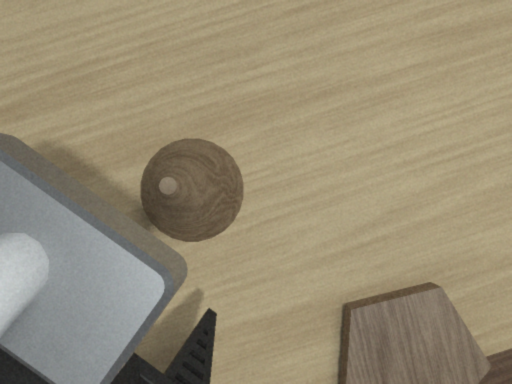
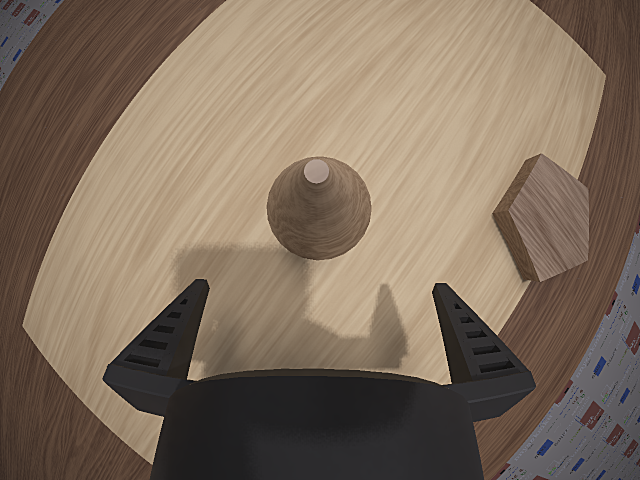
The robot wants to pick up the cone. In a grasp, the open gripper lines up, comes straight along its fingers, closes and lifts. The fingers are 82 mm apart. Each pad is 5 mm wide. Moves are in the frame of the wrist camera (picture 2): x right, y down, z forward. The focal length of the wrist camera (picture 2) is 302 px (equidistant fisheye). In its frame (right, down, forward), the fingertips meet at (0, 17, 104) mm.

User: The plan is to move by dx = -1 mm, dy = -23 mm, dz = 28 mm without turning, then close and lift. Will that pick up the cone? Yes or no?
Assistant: No

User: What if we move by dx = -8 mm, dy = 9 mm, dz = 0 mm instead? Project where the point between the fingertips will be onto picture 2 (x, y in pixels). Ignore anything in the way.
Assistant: (297, 311)

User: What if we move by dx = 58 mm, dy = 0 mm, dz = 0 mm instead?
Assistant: (472, 283)
